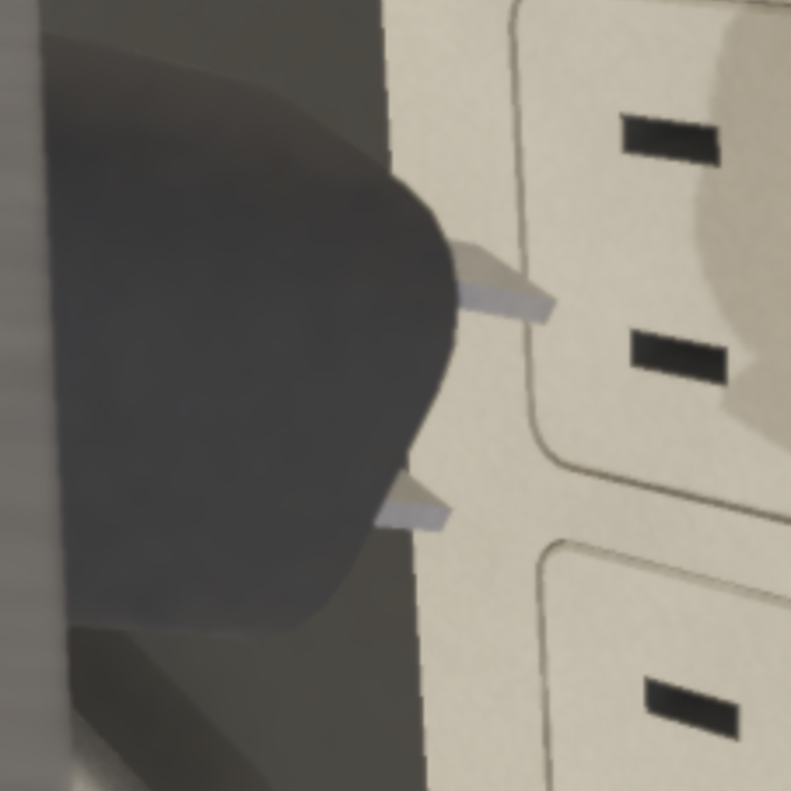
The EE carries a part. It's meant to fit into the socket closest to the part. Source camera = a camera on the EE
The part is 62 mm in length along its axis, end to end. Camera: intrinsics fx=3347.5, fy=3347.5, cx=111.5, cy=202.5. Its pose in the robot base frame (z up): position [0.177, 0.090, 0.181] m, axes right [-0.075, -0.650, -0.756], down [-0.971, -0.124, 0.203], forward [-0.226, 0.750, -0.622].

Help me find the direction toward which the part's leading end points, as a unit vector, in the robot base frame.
[-0.35, 0.05, -0.94]
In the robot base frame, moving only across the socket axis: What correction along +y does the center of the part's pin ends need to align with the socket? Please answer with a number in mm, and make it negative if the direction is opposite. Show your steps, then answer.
Move toward the bottom of the picture ≈ -3.6 mm, along [-0.93, -0.38, 0.00]
Move to the far side ≈ -1.3 mm, along [-0.38, 0.93, 0.00]
y: -3.6 × -0.38 + -1.3 × 0.93 = 0.2 mm
Answer: +0.2
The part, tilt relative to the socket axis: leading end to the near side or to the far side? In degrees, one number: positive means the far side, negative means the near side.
+11
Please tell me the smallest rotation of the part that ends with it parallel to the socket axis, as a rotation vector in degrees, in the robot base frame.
[-3, -20, 0]
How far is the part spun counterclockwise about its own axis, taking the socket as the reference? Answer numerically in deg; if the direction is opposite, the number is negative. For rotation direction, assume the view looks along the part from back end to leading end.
-20
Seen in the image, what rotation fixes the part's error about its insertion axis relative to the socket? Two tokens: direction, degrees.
anticlockwise 20
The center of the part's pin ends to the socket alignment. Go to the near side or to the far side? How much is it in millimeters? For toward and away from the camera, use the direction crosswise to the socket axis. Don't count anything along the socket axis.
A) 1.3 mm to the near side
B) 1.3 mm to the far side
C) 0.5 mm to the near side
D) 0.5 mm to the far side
A
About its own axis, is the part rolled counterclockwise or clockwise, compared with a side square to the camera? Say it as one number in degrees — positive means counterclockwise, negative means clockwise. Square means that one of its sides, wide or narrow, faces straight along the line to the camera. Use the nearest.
-22
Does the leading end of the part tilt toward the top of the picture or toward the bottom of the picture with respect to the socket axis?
Down
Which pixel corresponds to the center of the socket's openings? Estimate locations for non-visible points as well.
[674, 249]
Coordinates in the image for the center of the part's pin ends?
[464, 389]
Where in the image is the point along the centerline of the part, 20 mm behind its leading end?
[210, 348]
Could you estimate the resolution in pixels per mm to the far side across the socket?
13.2
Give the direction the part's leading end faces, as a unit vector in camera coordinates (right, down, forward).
[0.70, 0.14, 0.70]
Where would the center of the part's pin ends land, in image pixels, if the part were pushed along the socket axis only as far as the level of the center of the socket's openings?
[678, 315]
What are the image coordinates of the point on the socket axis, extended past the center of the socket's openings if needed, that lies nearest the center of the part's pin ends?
[458, 319]
